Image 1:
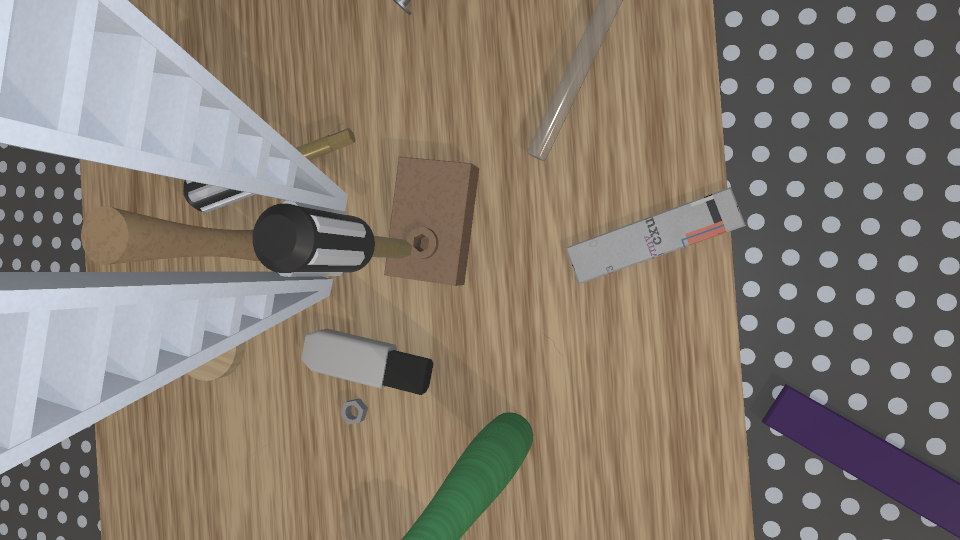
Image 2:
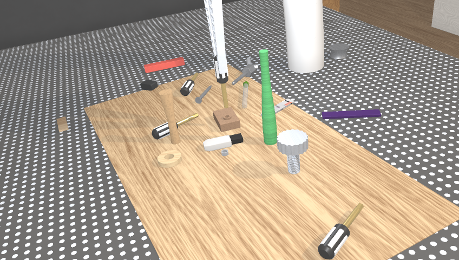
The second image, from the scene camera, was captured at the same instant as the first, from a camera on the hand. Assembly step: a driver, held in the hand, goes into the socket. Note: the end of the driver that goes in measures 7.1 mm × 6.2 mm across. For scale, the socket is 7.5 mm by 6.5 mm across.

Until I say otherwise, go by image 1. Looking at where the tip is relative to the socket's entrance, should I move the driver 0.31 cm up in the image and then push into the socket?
No. Turn the driver 3.5 deg counterclockwise, as seen from its tail end. Then make that move, and guide it straight in.
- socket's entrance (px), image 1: (421,242)
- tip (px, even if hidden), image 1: (404,249)
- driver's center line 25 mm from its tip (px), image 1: (376,246)
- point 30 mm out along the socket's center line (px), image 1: (391,239)
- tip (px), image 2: (226,107)
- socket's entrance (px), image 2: (227,116)
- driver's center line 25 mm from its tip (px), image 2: (224,92)
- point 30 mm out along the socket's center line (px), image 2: (224,99)
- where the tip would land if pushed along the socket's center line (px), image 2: (227,117)
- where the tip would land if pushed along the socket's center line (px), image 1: (420,250)
